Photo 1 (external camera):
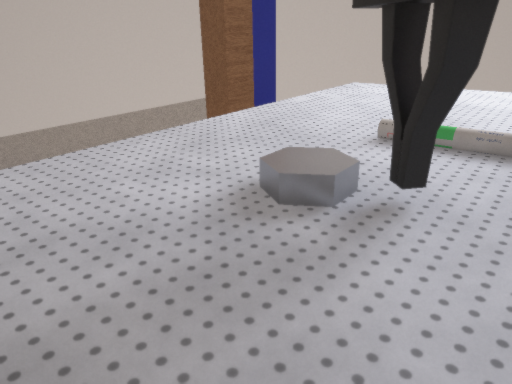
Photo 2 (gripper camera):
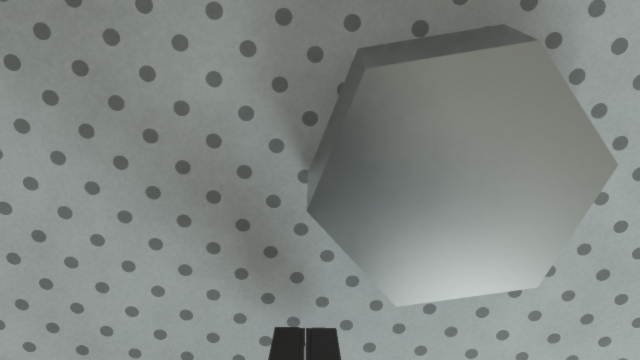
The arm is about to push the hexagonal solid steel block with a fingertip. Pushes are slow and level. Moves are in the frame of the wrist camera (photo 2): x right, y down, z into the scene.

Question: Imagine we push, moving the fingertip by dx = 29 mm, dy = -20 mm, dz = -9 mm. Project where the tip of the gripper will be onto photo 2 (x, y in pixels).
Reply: (443, 268)

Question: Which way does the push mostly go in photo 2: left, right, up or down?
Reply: right

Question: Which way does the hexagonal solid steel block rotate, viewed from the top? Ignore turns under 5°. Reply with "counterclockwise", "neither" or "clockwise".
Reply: counterclockwise
